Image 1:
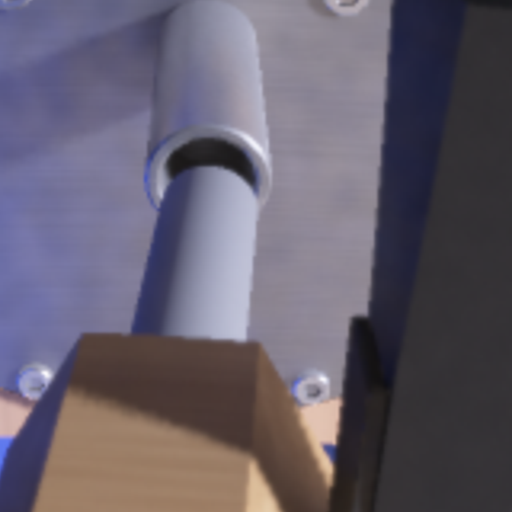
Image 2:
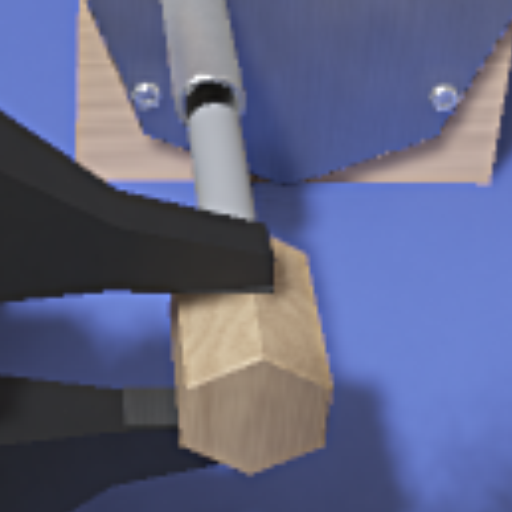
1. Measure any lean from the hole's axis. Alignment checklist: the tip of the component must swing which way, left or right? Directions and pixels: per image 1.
left

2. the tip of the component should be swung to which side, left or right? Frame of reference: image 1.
left

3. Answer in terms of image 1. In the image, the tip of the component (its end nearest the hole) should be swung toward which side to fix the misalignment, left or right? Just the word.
left
